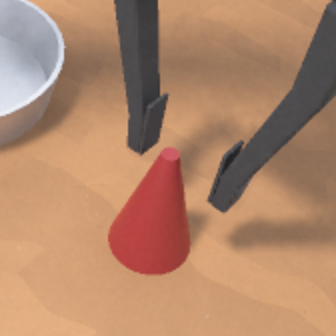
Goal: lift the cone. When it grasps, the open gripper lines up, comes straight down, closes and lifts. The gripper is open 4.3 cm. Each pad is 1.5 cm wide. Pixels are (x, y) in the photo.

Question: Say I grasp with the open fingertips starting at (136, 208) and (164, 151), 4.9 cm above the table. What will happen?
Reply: It's held firmly, and lifts cleanly.
